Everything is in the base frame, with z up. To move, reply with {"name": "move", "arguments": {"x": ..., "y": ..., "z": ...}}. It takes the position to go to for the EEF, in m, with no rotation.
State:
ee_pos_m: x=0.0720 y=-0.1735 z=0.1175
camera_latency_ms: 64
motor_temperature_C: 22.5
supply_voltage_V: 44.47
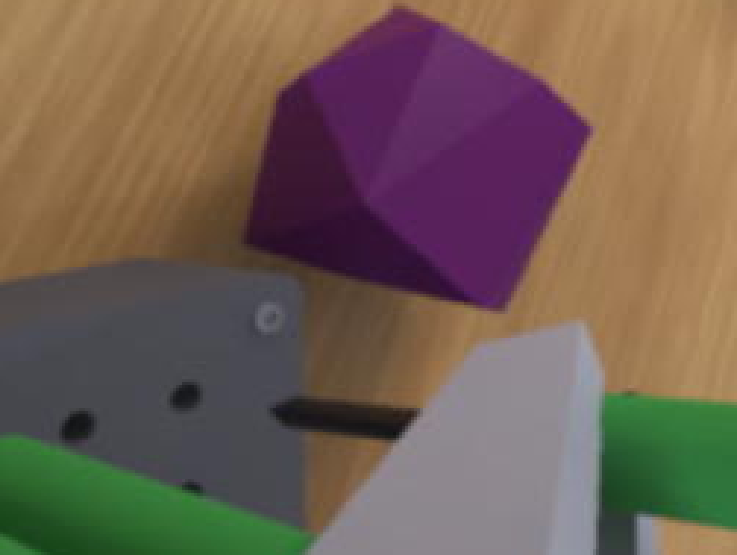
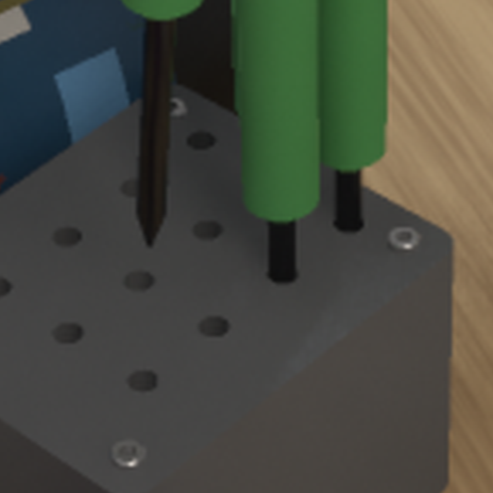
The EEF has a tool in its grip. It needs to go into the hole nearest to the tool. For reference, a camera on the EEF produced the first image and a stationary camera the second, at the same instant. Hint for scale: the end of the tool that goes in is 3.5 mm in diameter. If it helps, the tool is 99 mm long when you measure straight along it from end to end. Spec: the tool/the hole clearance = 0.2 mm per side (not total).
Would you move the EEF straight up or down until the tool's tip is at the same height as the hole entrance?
{"name": "move", "arguments": {"x": 0.0720, "y": -0.1735, "z": 0.0952}}
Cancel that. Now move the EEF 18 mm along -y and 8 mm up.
{"name": "move", "arguments": {"x": 0.0720, "y": -0.1915, "z": 0.1255}}
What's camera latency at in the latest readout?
64 ms
